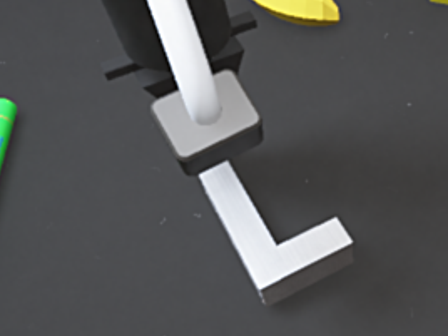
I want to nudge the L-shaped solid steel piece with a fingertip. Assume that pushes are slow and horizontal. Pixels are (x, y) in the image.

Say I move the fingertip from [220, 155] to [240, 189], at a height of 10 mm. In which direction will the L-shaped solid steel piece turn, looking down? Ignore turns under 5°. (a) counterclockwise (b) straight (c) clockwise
b
